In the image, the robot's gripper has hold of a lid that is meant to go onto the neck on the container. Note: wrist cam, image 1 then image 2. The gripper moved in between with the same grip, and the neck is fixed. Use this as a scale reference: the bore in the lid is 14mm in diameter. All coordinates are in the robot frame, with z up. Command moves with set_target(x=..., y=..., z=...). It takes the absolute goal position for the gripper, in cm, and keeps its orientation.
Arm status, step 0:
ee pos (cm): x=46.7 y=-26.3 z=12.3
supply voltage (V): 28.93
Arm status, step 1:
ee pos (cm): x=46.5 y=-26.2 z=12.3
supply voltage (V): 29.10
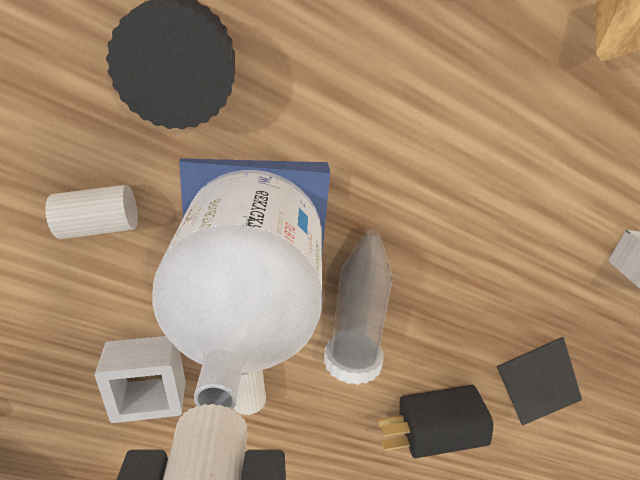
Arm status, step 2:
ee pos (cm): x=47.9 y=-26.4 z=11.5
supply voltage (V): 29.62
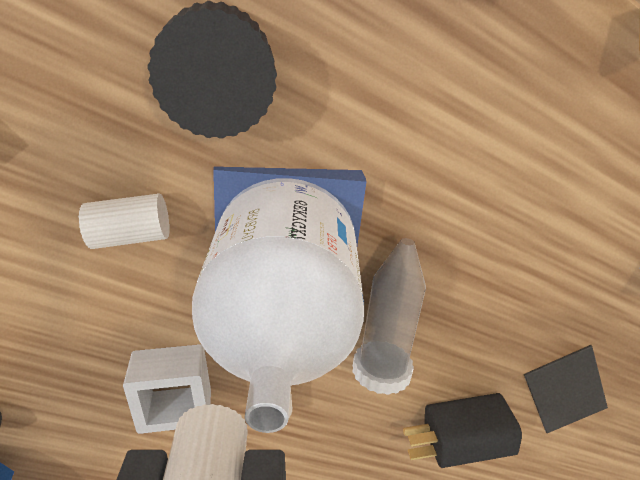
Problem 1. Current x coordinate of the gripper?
47.9 cm
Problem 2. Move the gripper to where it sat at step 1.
set_target(x=46.5, y=-26.2, z=12.3)
